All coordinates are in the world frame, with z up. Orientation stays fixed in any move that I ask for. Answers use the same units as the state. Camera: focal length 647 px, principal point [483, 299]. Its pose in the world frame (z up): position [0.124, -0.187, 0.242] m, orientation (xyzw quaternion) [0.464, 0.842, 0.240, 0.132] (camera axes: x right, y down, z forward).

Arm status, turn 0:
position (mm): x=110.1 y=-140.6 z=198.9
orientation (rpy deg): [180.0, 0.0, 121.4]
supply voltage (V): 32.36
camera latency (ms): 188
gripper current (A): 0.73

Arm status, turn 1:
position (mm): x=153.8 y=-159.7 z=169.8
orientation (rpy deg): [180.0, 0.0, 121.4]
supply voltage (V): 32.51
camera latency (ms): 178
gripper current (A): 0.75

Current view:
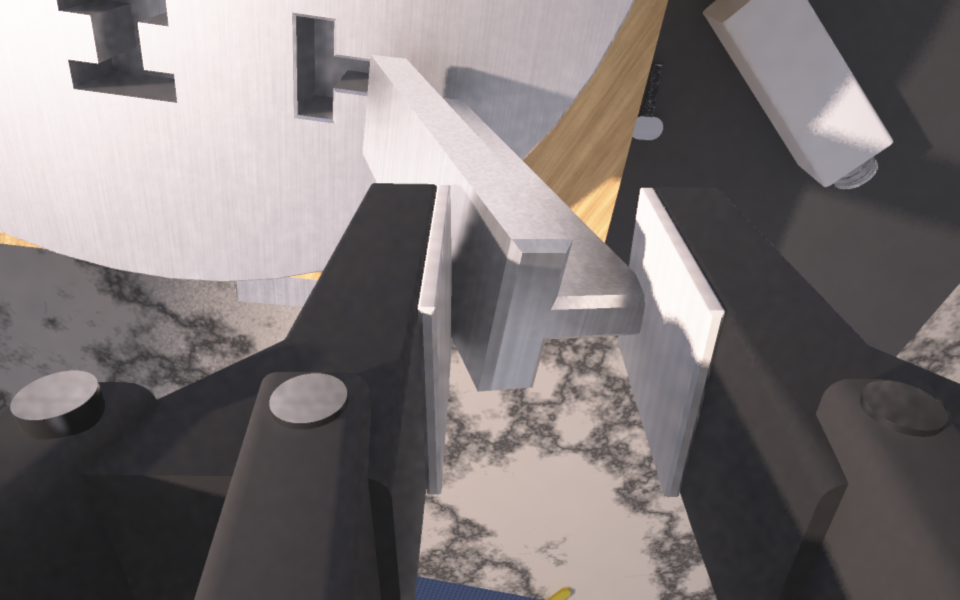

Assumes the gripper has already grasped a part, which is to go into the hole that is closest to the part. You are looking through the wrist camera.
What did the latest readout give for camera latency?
178 ms
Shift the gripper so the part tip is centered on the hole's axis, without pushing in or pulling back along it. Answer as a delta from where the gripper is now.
x=4.1 y=-15.4 z=0.0
